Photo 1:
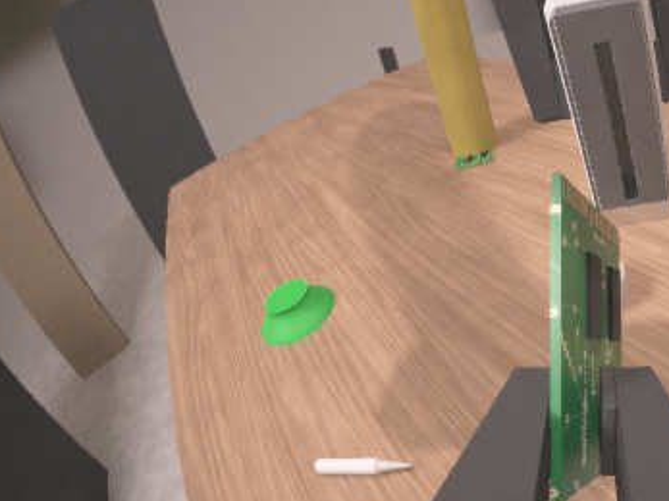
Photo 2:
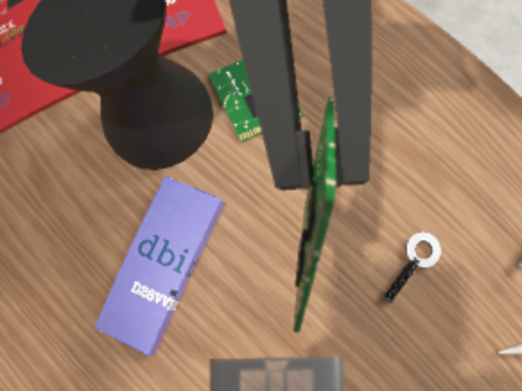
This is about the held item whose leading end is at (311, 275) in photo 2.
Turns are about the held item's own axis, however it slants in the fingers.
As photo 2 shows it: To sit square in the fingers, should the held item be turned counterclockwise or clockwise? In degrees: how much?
17.6° counterclockwise
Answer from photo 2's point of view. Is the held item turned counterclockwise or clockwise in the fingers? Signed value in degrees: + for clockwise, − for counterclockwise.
17.6
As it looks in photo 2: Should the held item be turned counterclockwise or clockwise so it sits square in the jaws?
Counterclockwise
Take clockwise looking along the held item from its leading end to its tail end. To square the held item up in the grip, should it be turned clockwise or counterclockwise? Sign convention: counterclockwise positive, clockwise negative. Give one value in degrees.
17.6
